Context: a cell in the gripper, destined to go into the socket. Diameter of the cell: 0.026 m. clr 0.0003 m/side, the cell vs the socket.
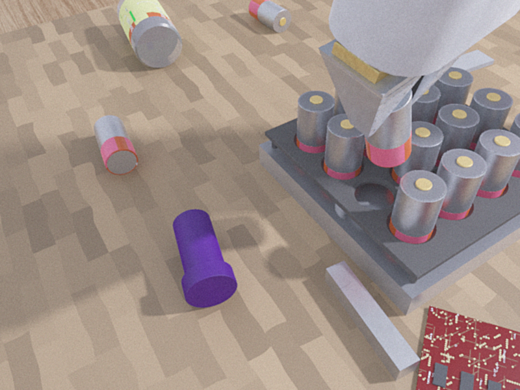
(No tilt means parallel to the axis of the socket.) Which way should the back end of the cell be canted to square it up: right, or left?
It should be canted right.
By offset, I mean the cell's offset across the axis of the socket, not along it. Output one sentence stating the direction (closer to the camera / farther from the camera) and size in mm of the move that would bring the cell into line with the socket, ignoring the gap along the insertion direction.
Move it 1.9 mm farther from the camera.
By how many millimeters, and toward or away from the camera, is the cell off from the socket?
1.9 mm toward the camera.
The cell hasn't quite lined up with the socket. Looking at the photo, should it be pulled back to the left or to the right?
It should be pulled back to the left.
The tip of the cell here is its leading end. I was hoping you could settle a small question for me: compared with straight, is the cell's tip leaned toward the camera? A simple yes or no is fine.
No
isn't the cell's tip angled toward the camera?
no
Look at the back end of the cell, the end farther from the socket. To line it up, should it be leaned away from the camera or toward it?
Away
